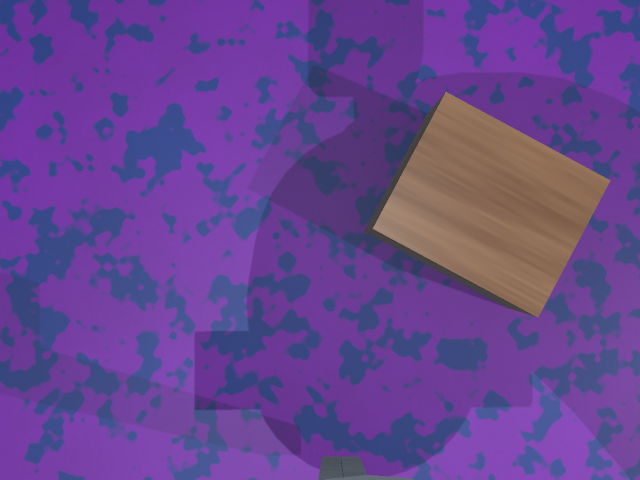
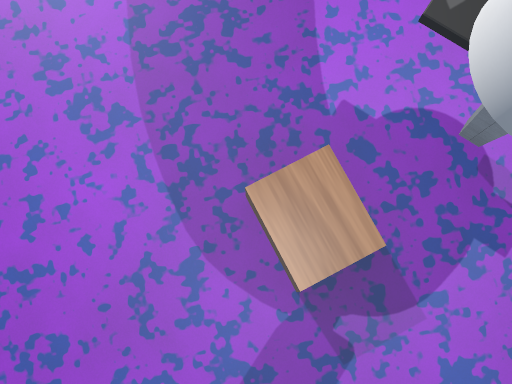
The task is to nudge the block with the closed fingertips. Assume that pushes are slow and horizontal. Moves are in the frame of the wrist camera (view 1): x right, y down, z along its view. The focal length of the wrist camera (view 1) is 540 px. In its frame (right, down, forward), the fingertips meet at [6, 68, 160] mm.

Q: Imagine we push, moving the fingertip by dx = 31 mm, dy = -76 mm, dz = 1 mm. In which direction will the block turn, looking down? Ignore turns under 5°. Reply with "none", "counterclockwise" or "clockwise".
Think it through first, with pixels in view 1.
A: The push goes from [340, 470] to [445, 213].
In view 1, it goes mostly up.
The center of mass is at [478, 207].
The push's line passes left of the center of mass.
Pushing up, left of the center of mass, turns it clockwise.
Answer: clockwise
